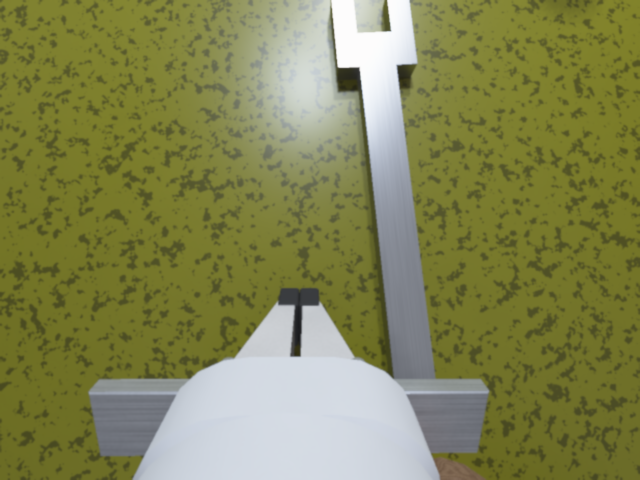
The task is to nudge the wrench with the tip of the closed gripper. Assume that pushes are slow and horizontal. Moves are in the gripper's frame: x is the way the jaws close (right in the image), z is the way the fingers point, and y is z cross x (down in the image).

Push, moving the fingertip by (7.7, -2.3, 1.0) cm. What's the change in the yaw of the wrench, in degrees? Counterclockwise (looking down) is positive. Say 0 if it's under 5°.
24

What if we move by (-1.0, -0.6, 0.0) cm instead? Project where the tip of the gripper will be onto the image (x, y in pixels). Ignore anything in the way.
(278, 294)

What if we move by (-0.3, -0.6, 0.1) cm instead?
(292, 295)
